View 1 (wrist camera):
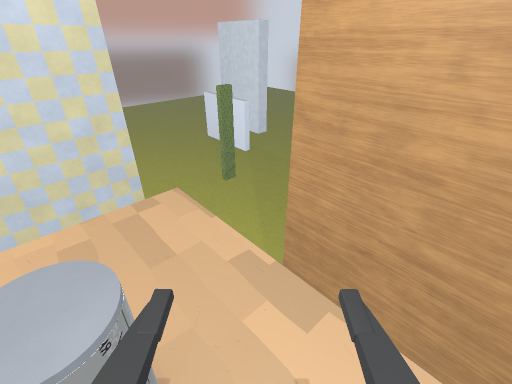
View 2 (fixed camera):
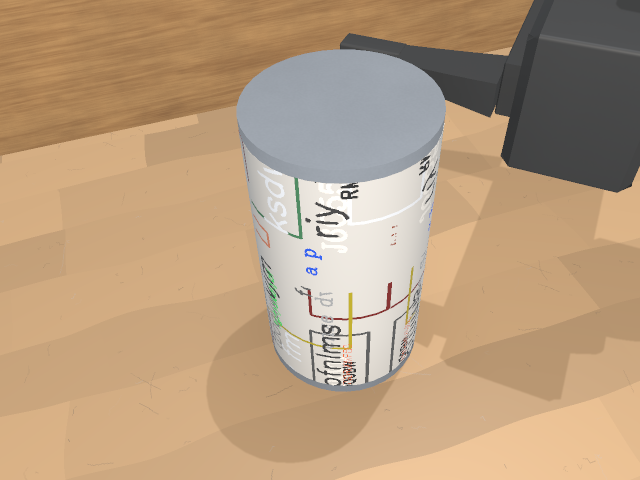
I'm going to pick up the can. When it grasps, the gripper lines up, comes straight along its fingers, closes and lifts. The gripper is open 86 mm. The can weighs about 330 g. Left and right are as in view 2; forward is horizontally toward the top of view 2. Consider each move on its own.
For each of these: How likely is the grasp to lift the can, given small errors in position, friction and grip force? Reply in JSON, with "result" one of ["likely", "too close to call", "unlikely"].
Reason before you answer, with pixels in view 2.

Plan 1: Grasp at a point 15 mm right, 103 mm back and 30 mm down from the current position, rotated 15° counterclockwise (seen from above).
Open fingertips: (444, 303) and (449, 133)
Their height above the table: 82 mm
Way in: clear.
Between the pads: nothing. They close 5 mm short of it.
Answer: {"result": "unlikely"}

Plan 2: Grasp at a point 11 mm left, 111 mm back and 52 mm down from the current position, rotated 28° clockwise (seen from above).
Open fingertips: (277, 326) and (455, 215)
Their height above the table: 61 mm
Way in: clear.
The fingers overlap it by 13 mm from their tips.
They meet a corner or a slope.
That's too steep for friction to hold.
Answer: {"result": "unlikely"}
